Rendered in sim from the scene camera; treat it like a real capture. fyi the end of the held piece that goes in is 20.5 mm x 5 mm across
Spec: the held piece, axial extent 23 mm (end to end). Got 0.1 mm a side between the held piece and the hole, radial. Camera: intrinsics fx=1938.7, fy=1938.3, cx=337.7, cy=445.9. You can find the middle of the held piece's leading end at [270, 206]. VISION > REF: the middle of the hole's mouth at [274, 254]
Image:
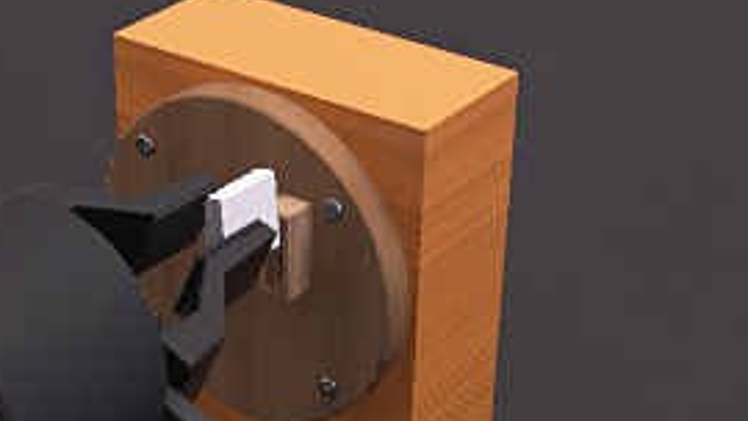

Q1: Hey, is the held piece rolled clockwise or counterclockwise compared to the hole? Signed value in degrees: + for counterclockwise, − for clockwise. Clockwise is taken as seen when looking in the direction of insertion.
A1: 6
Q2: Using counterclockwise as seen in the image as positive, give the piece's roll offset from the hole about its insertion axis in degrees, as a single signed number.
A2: 6
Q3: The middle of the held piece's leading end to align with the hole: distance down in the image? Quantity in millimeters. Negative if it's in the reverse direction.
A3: 11.4
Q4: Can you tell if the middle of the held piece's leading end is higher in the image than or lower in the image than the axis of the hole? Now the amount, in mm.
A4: Higher, 11.4 mm
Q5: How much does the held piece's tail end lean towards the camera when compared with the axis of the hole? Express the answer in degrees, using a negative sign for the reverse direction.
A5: 0
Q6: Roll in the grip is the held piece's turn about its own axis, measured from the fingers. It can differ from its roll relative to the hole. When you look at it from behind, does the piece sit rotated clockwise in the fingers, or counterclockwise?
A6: counterclockwise
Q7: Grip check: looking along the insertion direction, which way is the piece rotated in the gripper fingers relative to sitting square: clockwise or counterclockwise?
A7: Counterclockwise
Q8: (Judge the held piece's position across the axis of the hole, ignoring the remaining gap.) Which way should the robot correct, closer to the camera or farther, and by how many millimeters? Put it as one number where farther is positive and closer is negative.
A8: +14.6 mm
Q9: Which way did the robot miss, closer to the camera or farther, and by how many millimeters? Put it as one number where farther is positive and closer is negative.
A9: -14.6 mm
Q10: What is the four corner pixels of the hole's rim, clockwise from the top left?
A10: [266, 217], [282, 223], [282, 291], [266, 285]
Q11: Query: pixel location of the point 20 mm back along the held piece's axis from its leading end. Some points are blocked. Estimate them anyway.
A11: [222, 233]
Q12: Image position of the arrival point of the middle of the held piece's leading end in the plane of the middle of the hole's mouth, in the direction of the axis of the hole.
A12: [284, 197]
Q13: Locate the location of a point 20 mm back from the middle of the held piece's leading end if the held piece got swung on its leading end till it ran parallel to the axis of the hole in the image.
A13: [223, 235]
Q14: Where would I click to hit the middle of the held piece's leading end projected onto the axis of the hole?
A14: [260, 264]
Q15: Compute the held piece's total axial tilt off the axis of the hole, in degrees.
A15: 1°
